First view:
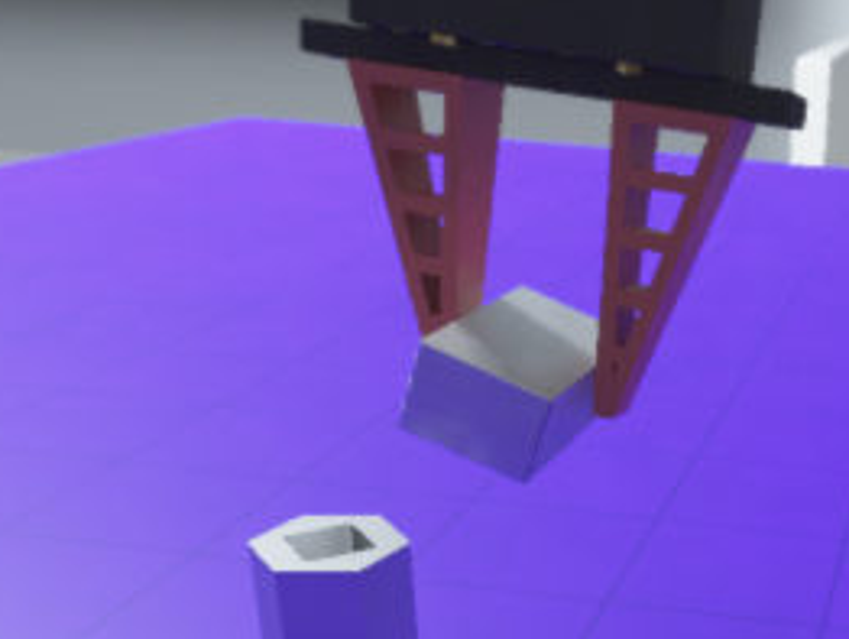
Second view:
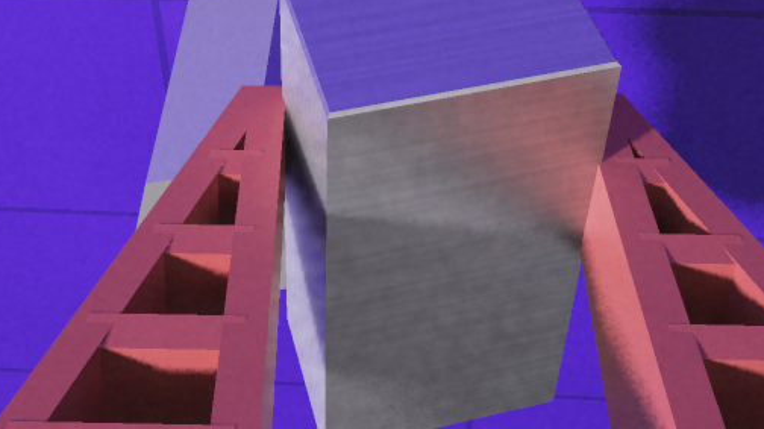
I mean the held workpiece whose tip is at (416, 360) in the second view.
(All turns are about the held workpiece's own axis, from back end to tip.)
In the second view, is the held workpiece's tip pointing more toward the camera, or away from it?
away
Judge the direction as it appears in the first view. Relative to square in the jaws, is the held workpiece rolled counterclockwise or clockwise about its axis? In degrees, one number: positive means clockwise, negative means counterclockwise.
15
